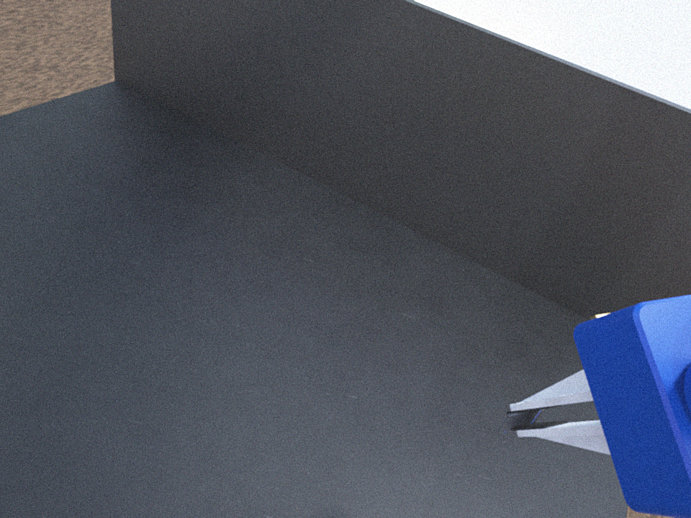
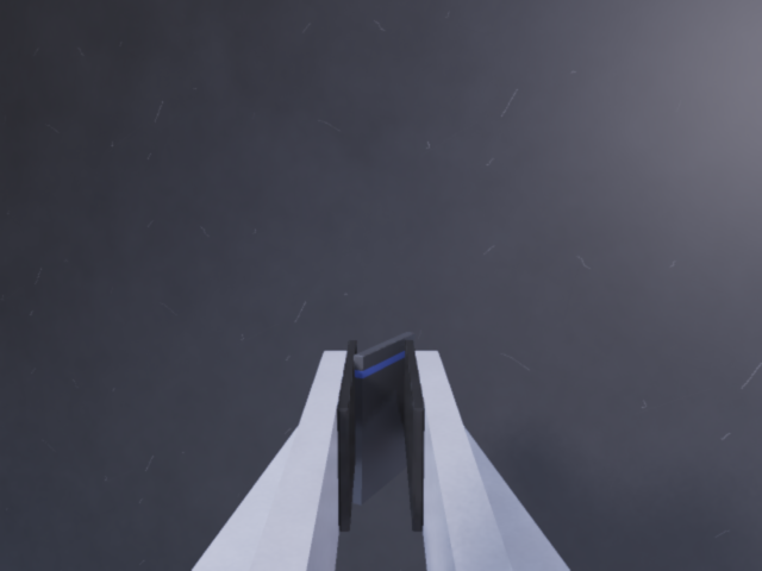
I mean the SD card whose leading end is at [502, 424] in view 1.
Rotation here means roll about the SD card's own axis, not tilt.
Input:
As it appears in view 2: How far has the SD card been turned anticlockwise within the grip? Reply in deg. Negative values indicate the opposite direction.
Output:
-28.2
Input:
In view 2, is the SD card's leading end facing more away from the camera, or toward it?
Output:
Away
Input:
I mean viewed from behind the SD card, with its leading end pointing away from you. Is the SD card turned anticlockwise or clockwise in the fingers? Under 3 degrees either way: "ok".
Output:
Clockwise
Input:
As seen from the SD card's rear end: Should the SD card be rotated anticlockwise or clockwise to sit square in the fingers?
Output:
Anticlockwise
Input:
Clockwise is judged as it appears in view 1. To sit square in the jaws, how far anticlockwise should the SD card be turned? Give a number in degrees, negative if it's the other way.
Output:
-28.2
